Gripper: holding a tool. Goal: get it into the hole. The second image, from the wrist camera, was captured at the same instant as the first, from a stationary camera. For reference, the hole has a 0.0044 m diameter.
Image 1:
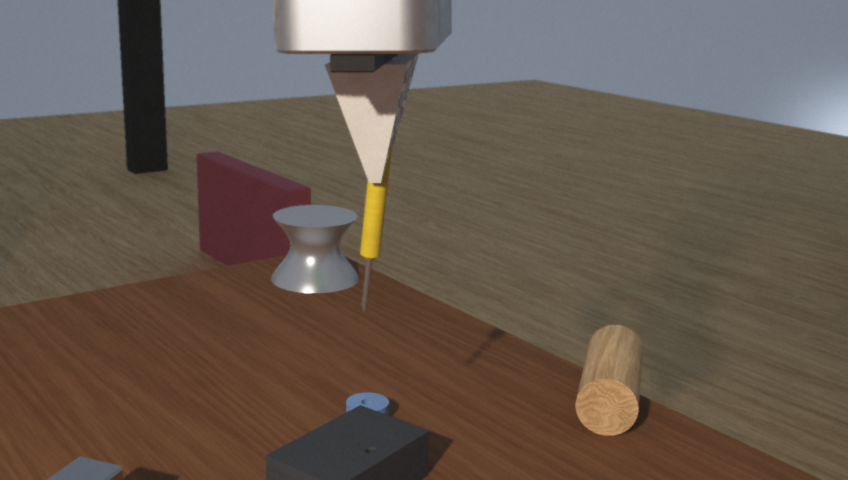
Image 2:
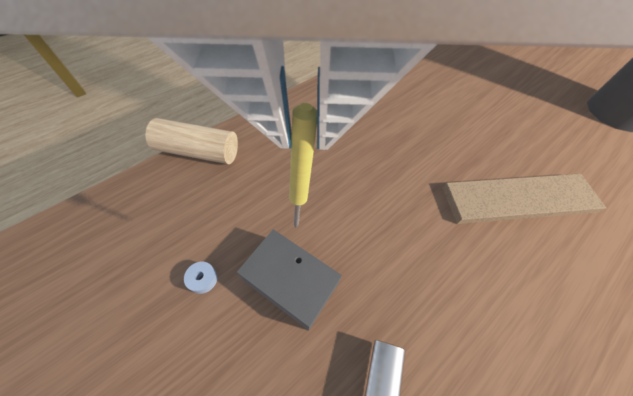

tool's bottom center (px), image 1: [363, 312]
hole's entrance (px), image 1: [370, 450]
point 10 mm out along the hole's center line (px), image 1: [371, 429]
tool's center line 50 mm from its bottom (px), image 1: [375, 199]
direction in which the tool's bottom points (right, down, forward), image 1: [-0.12, 0.93, 0.36]
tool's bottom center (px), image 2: [295, 227]
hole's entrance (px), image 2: [298, 260]
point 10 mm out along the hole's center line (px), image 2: [298, 255]
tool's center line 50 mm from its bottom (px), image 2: [301, 161]
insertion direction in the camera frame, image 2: [-0.04, 0.52, 0.85]
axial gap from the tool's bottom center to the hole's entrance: 64.2 mm
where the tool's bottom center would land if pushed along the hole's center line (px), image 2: [298, 265]
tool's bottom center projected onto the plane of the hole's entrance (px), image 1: [361, 450]

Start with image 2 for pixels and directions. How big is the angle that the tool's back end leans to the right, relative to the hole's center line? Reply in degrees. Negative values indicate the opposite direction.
4

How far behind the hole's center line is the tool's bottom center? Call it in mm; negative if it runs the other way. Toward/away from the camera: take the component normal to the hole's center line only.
-4.1

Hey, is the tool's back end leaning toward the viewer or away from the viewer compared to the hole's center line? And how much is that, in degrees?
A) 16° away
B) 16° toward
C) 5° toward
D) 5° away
D

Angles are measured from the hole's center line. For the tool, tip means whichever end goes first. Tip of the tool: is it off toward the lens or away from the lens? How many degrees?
Toward the lens, 5°
